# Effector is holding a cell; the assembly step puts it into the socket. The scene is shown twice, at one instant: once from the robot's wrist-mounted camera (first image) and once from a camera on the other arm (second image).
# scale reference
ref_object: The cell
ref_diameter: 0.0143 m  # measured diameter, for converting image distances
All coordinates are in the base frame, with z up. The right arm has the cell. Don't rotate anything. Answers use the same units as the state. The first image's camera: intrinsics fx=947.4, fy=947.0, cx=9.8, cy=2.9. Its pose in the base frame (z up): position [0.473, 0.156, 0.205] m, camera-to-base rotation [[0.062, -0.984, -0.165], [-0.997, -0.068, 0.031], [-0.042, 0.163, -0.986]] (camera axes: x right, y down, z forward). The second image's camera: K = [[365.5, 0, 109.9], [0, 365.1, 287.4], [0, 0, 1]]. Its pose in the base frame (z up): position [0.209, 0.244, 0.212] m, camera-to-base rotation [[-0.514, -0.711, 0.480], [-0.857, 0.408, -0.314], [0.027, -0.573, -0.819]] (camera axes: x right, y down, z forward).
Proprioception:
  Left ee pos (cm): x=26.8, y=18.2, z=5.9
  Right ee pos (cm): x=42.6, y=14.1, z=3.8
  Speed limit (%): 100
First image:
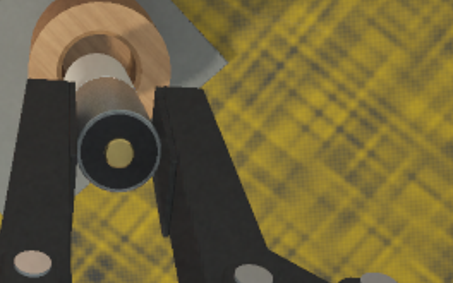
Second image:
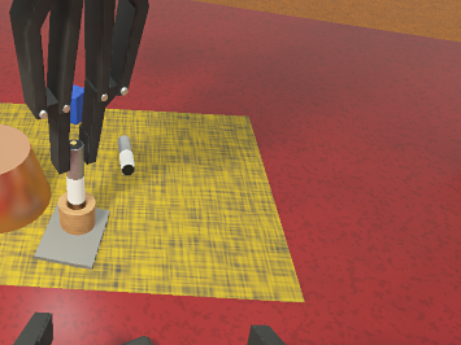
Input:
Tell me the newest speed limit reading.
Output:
100%
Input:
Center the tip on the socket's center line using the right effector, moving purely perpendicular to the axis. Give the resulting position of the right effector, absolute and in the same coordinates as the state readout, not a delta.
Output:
x=42.8, y=14.0, z=3.8
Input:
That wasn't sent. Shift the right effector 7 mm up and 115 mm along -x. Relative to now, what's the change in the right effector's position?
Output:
x=-11.5, y=0.0, z=0.7
